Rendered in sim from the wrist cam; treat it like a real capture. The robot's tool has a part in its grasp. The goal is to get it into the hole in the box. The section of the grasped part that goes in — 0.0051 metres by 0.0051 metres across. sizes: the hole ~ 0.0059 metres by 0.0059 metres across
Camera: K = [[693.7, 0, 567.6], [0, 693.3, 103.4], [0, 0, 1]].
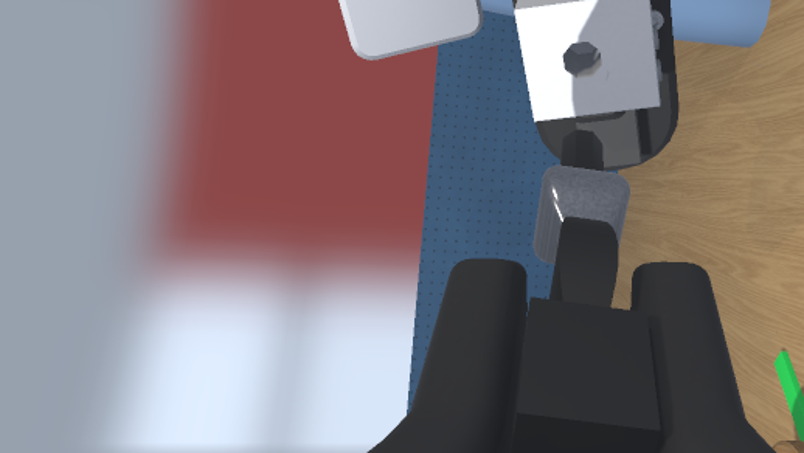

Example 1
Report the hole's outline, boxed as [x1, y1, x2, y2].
[562, 41, 601, 78]

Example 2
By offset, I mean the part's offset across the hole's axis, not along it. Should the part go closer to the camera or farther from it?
Closer

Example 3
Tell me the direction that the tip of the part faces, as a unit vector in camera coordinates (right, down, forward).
[0.02, -0.40, 0.92]

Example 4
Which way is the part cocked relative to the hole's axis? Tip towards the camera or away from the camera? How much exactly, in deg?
0°

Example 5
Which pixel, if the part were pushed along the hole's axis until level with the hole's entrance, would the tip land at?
(582, 82)

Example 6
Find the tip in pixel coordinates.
(581, 146)

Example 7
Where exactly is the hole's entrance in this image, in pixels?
(582, 60)

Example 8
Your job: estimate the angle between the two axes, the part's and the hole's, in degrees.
0
